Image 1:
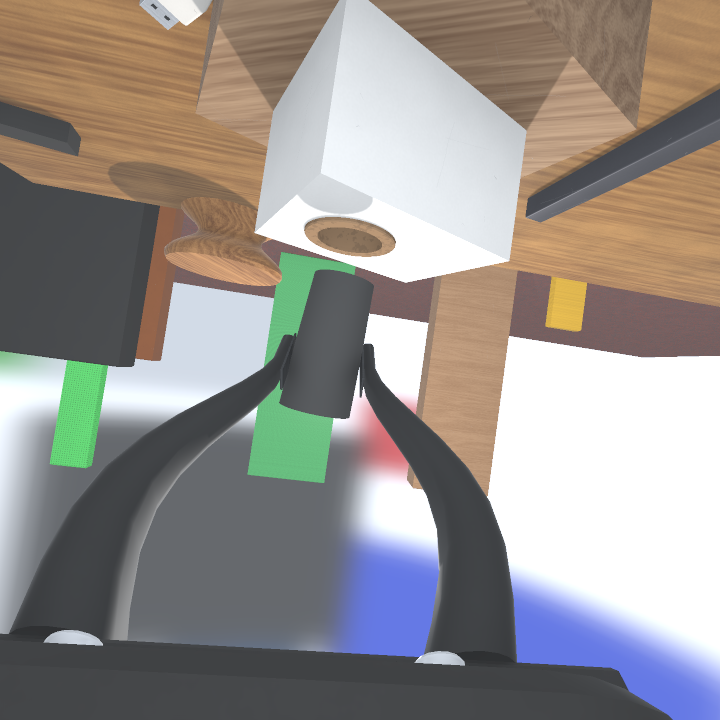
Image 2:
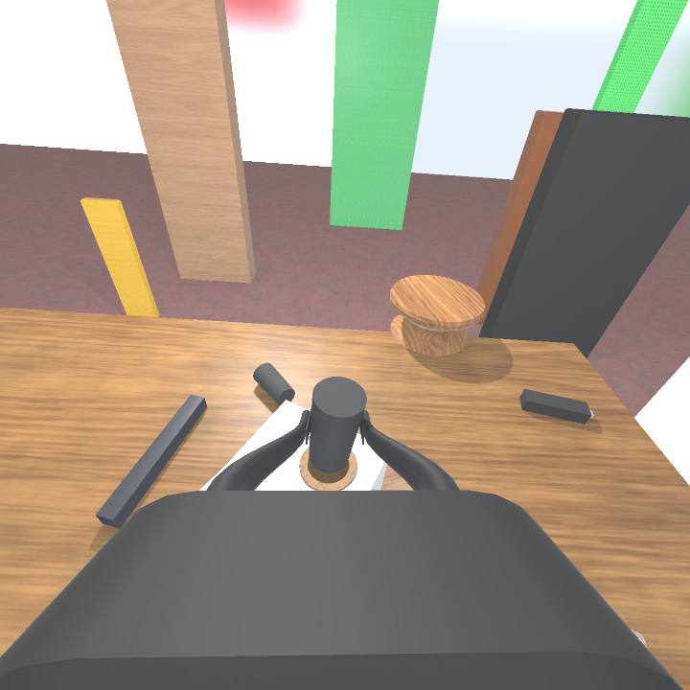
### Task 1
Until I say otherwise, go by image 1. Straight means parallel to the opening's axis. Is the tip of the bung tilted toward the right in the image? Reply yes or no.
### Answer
yes

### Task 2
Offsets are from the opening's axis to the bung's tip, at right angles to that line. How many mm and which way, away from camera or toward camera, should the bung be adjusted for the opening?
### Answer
4.5 mm away from the camera.
